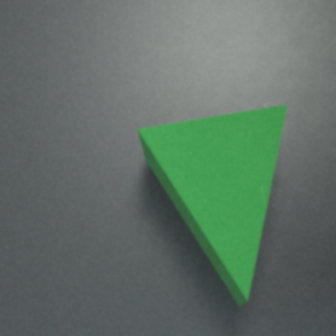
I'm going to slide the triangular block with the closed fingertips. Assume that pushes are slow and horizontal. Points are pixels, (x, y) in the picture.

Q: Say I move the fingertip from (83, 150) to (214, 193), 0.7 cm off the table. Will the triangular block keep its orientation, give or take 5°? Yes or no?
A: No
